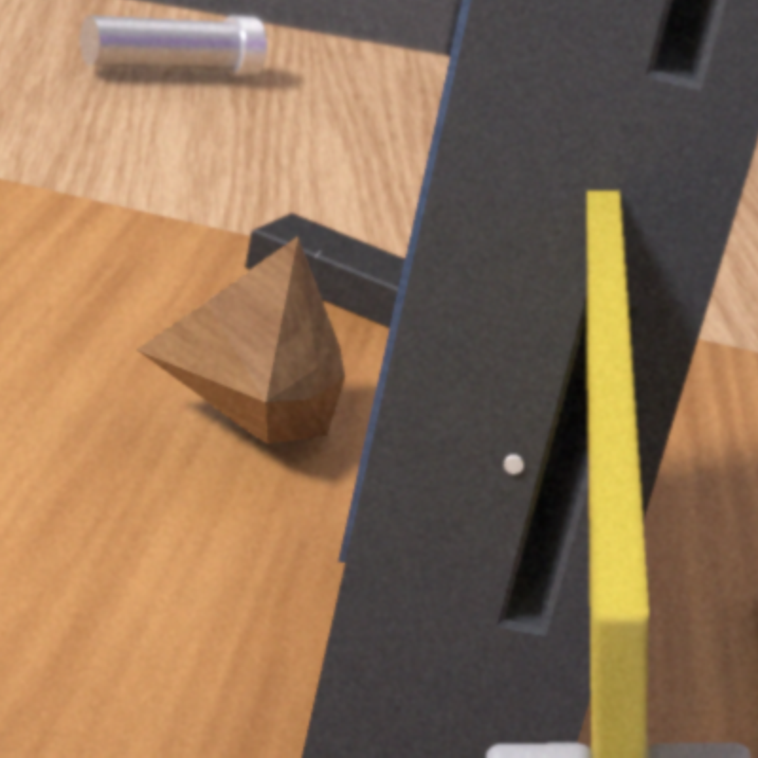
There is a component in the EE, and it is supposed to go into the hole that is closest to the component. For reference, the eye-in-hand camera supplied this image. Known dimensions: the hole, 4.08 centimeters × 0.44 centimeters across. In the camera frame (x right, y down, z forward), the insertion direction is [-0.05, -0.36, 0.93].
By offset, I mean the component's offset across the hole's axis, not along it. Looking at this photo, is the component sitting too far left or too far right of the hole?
It's sitting too far right.
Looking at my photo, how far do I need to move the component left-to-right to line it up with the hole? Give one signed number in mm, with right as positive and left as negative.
-4.2 mm
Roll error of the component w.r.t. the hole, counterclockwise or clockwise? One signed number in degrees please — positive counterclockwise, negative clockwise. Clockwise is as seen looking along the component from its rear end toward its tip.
14
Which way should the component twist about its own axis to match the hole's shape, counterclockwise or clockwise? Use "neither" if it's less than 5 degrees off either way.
clockwise
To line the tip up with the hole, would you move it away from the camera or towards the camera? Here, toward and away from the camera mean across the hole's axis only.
away
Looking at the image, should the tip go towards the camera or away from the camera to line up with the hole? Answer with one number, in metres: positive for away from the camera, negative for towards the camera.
0.0131
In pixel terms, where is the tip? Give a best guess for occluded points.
x=603, y=366
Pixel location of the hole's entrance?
x=564, y=473
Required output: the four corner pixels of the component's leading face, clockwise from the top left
x=587, y=190, x=618, y=190, x=618, y=526, x=589, y=527
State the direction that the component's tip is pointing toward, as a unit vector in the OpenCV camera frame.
[-0.05, -0.36, 0.93]
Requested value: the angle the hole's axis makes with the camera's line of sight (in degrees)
31
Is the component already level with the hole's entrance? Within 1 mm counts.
yes
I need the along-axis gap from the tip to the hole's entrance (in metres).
0.0001
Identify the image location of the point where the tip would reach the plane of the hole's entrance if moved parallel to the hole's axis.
x=603, y=365
